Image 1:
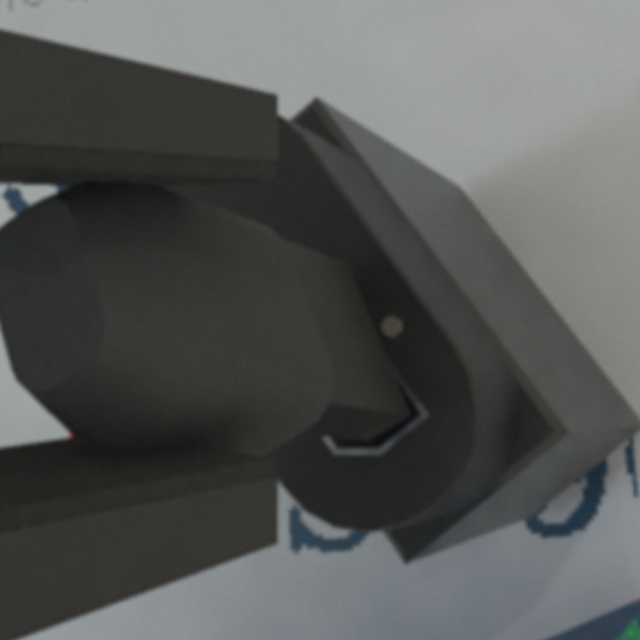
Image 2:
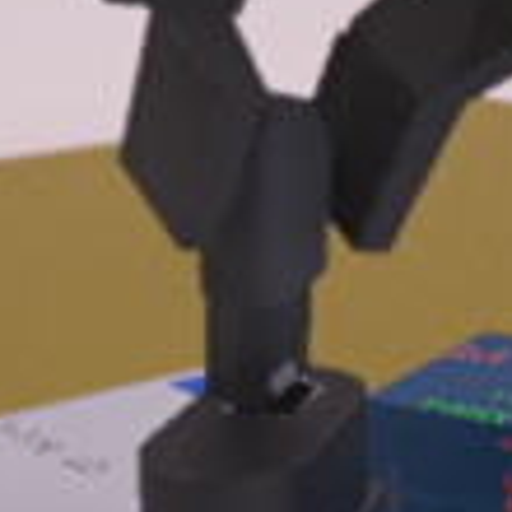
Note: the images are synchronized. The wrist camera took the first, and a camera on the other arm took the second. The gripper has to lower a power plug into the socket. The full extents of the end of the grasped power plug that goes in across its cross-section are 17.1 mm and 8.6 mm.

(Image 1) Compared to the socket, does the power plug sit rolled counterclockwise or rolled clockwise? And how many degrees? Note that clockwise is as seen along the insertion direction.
10° clockwise
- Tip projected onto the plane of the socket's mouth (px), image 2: (262, 395)
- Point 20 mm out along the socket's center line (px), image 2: (275, 257)
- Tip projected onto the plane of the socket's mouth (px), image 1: (353, 359)
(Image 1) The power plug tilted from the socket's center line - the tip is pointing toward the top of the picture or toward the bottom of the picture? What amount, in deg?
3° down
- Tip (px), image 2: (262, 380)
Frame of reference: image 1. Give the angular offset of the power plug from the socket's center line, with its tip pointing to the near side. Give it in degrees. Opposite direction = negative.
9
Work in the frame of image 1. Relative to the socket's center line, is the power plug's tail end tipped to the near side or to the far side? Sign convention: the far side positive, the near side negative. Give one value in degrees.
9
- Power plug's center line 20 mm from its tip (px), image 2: (264, 247)
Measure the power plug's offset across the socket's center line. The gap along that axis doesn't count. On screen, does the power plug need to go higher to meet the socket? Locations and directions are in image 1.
No
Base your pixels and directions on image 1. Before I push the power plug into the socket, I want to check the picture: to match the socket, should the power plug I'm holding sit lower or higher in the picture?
lower
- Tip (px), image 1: (344, 358)
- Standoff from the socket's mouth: 0.002 m
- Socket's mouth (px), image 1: (337, 372)
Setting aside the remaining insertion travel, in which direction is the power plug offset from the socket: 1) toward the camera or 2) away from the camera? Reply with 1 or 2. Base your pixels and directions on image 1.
1
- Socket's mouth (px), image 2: (276, 397)
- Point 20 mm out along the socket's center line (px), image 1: (243, 364)
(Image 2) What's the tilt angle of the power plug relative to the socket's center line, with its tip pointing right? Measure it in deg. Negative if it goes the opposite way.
-1
